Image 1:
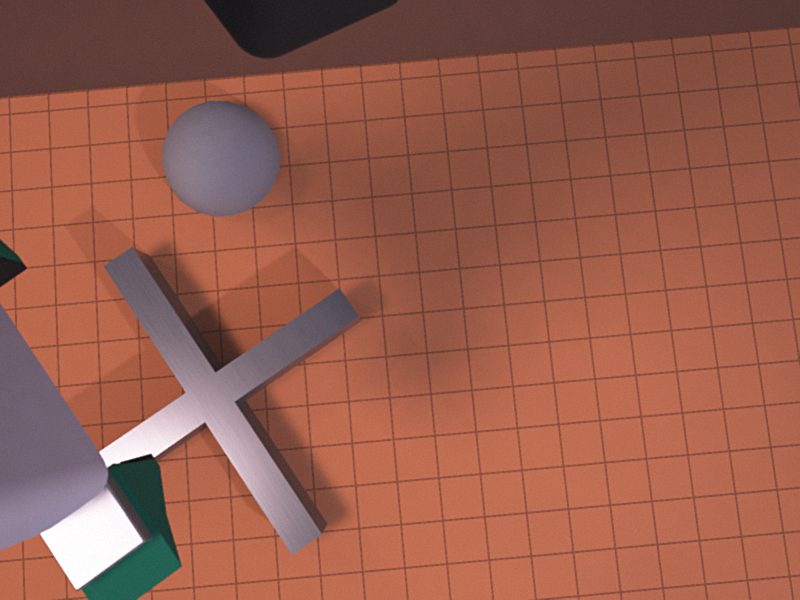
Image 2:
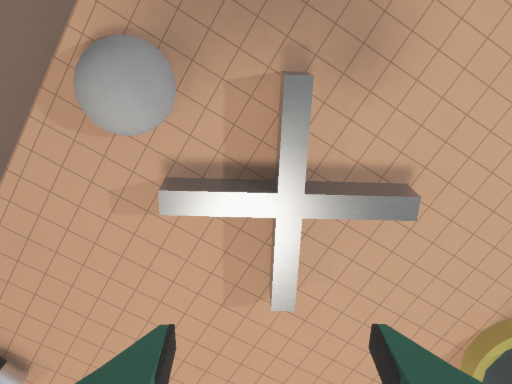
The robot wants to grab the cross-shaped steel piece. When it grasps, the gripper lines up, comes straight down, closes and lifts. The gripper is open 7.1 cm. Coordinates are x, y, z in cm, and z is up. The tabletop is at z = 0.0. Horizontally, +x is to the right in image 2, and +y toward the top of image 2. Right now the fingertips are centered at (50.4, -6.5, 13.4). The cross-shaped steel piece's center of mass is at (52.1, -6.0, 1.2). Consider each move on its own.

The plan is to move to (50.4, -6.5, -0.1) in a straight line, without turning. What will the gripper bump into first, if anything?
The cross-shaped steel piece

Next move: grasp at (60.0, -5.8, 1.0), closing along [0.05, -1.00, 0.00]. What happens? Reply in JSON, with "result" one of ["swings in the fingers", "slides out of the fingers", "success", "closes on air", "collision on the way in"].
{"result": "swings in the fingers"}

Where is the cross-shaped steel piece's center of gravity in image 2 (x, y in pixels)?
(288, 198)
